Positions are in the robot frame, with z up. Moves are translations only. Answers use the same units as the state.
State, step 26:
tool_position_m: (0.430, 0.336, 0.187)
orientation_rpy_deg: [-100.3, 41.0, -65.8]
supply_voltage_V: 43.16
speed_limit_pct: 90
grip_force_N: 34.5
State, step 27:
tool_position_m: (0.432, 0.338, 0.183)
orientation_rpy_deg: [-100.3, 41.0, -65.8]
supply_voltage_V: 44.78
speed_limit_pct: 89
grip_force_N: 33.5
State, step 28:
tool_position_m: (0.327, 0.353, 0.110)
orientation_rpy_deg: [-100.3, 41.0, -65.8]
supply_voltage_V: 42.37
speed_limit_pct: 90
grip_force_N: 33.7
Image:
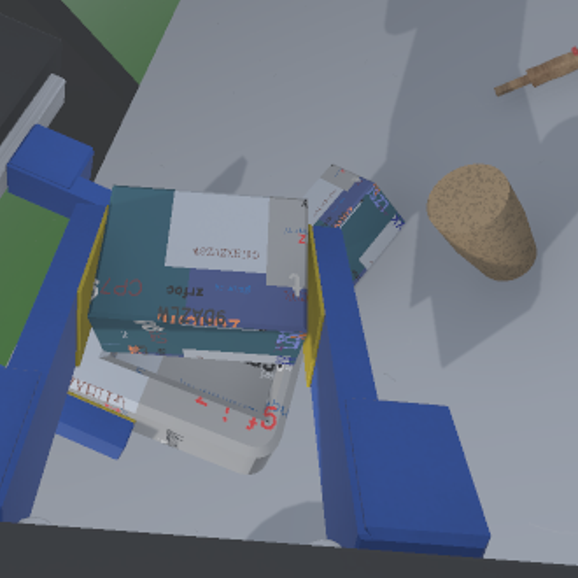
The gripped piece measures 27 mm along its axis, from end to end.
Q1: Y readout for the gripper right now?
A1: 0.353

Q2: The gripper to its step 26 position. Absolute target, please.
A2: (0.430, 0.336, 0.187)
